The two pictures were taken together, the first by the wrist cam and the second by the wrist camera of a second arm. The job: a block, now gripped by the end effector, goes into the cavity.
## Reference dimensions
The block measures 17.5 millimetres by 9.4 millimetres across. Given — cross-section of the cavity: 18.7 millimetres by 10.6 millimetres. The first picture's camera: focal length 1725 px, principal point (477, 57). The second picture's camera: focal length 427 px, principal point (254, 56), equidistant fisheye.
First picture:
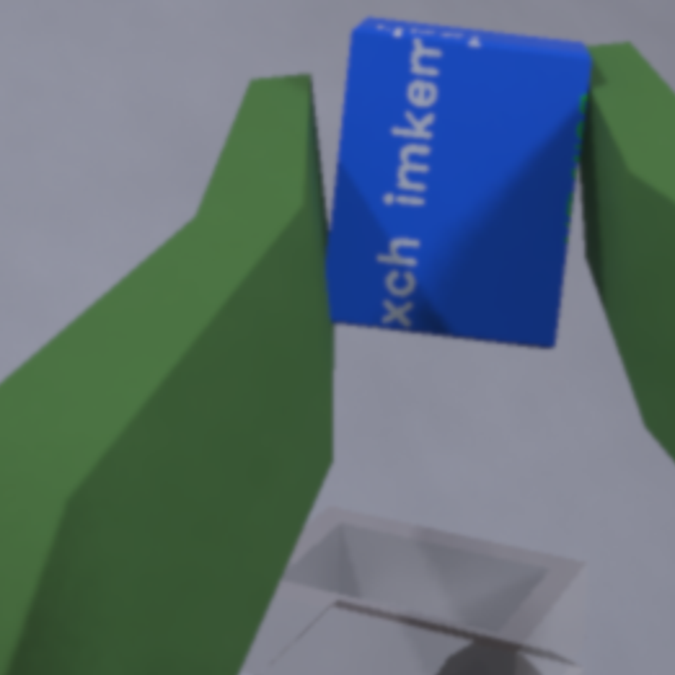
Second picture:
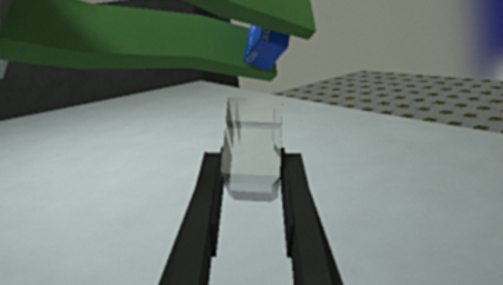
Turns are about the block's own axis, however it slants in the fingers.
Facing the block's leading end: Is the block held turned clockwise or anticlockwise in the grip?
anticlockwise
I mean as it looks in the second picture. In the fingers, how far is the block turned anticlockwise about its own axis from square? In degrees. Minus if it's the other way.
+4.9
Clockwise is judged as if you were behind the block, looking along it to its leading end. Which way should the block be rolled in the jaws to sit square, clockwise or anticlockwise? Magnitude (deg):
anticlockwise, 4.9 degrees
